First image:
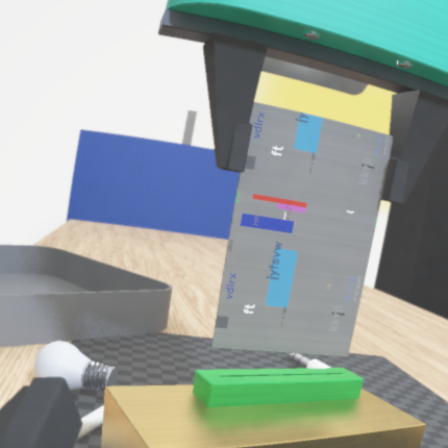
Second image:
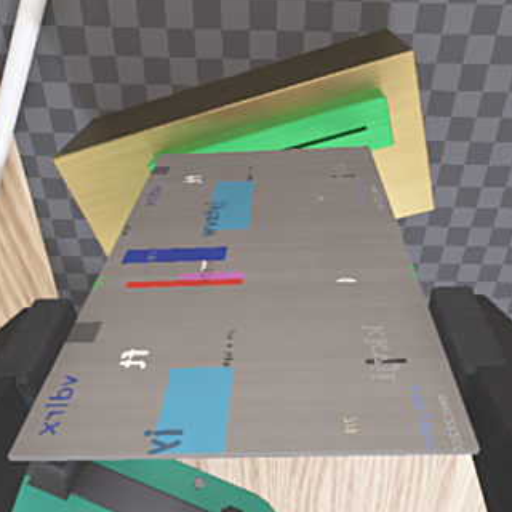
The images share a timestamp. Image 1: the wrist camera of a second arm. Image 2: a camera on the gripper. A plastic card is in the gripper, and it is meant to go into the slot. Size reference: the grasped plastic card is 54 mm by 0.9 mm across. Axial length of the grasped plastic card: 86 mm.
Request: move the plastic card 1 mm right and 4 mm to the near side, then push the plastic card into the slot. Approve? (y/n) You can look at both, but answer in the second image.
No. That move goes the wrong way. Swing the plastic card's rear end 3 degrees to the near side, pivoting on its tip. Twist it 13 degrees counterclockwise, as seen from its rear end. Shift the plastic card 1 mm right and 4 mm to the far side. Then slide it straight in.
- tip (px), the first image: [282, 352]
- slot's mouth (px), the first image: [285, 374]
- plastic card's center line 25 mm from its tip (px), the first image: [295, 286]
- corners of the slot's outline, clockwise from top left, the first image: [221, 375], [338, 372], [340, 373], [223, 376]
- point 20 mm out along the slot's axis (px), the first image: [295, 322]
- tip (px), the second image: [263, 151]
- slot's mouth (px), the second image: [269, 155]
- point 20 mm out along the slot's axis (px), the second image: [267, 185]
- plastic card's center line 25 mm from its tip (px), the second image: [259, 198]
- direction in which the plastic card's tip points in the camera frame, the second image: [0.02, -0.58, 0.82]
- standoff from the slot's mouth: 7 mm
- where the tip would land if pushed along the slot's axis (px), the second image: [264, 141]
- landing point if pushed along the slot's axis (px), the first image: [279, 371]
